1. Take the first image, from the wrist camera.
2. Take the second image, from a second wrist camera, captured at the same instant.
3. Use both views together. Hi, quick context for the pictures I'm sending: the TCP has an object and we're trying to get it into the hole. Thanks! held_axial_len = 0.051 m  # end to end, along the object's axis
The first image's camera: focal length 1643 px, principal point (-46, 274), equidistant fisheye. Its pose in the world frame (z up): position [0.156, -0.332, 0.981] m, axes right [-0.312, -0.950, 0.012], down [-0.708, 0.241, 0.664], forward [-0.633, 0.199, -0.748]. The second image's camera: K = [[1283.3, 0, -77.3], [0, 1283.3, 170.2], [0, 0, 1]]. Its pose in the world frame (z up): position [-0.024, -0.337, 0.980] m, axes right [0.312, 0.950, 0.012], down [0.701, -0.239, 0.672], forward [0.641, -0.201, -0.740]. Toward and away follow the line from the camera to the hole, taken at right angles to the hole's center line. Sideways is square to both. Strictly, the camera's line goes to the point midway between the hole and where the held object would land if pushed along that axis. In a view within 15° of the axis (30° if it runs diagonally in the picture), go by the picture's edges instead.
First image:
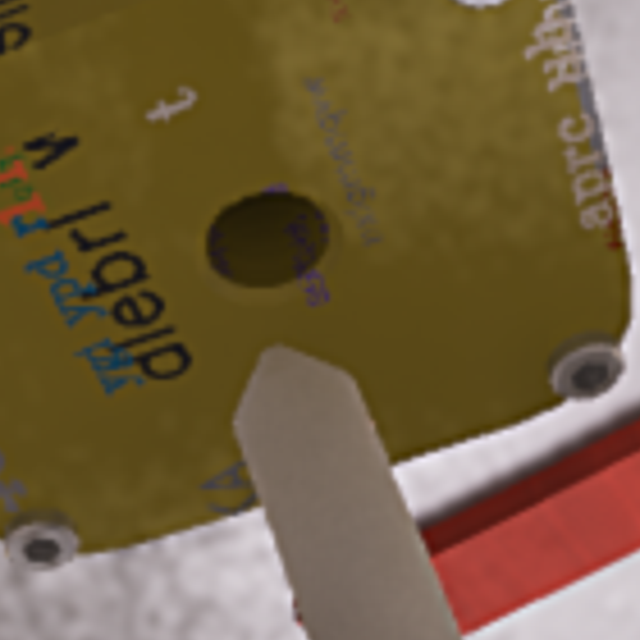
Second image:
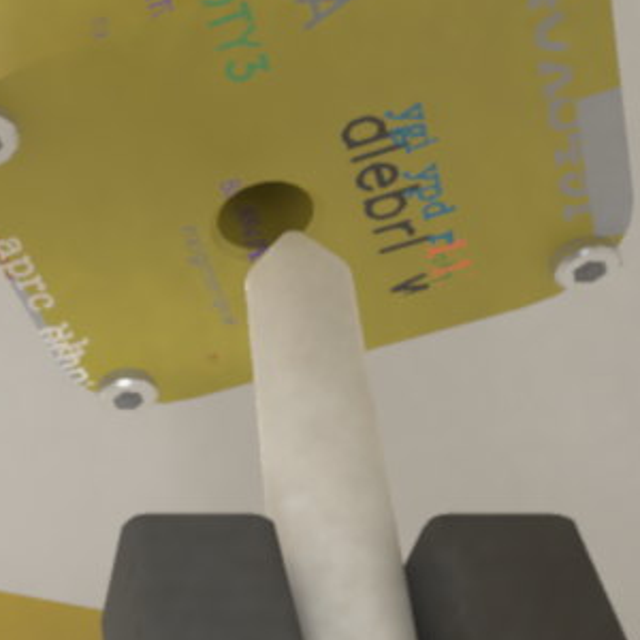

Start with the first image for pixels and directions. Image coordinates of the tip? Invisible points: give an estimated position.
(275, 356)

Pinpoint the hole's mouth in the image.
(269, 248)

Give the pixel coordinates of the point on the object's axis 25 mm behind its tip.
(379, 625)

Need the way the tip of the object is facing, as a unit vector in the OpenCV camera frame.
[-0.14, -0.66, 0.74]

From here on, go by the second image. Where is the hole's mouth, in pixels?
(267, 222)

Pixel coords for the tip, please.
(292, 239)

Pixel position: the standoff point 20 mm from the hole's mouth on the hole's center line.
(314, 380)

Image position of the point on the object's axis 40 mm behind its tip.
(346, 637)

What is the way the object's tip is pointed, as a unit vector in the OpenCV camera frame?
[0.12, -0.67, 0.74]

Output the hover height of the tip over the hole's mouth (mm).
7.0 mm

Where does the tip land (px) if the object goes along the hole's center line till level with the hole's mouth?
(276, 189)

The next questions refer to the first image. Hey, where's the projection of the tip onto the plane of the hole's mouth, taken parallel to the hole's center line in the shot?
(261, 293)

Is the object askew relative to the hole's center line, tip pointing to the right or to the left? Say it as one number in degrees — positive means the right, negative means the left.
-7.1

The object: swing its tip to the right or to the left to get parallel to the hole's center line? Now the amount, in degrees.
Right, 7.1°

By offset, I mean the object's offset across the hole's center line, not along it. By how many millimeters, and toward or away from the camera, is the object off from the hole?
4.3 mm away from the camera.

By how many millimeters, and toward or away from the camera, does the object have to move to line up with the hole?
4.3 mm toward the camera.

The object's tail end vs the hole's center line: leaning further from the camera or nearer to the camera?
Further

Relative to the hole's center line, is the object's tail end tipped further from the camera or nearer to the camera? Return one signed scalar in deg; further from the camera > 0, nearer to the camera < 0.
2.3

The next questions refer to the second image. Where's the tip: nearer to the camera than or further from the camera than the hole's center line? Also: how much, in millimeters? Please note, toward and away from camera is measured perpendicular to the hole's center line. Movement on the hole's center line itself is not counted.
Nearer, 4.2 mm

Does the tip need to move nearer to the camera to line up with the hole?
No
